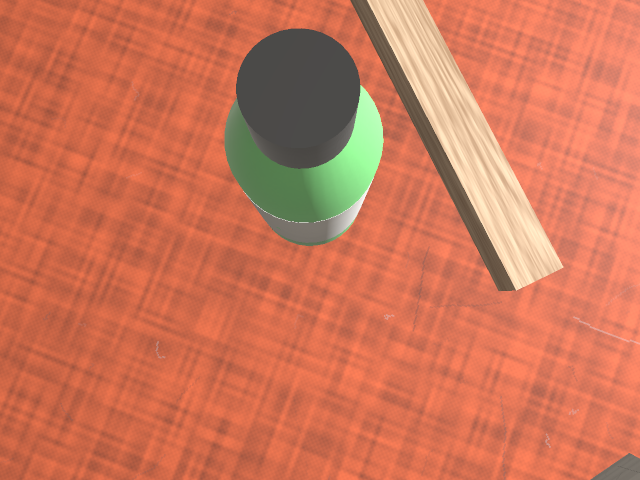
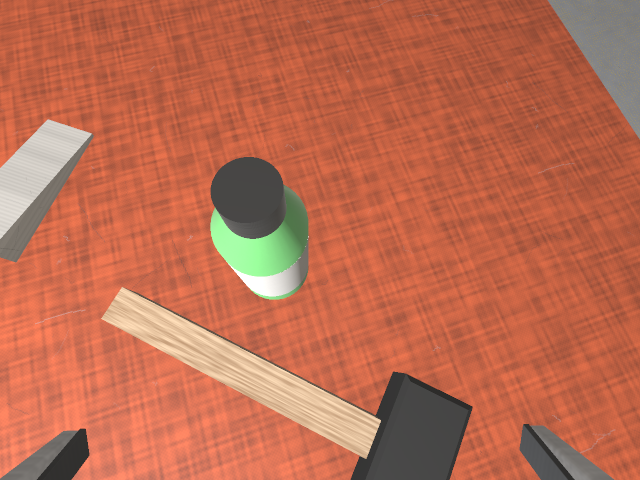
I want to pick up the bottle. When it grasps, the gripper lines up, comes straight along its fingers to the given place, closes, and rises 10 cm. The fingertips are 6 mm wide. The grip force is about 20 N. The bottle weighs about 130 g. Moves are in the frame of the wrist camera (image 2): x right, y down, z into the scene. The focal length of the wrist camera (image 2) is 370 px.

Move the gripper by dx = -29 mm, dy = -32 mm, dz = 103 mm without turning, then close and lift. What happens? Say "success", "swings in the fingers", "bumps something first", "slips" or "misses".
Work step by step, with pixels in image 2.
Open fingertips: (162, 260) and (347, 260)
Their height above the table: 82 mm
Way in: clear.
The fingers overlap it by 13 mm from their tips.
They meet a corner or a slope.
That's too steep for friction to hold.
Answer: slips
